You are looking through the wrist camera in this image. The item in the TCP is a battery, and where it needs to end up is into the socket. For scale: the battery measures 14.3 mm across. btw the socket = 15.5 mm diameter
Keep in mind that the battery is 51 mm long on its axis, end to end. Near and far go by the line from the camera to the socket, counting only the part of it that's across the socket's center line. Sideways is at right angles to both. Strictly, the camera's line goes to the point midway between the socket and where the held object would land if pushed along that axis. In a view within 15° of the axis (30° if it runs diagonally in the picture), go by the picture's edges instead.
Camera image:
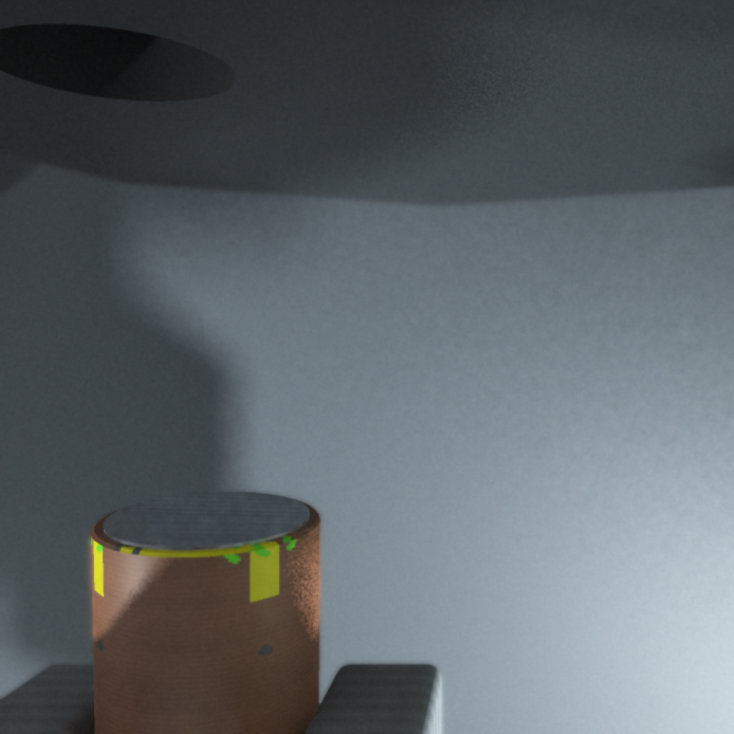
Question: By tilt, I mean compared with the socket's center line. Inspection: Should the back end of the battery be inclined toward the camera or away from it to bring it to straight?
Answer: The back end should be inclined 6° toward the camera.
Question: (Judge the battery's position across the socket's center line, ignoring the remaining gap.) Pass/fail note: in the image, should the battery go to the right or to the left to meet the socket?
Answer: To the left
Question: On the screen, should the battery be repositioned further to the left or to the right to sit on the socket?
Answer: It should be repositioned further to the left.
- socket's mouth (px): (113,67)
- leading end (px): (210,515)
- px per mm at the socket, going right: 16.8
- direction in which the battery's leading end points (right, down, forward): [0.03, -0.99, -0.10]
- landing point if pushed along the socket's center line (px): (210,69)
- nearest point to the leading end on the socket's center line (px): (113,516)
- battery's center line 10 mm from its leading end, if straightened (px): (210,667)
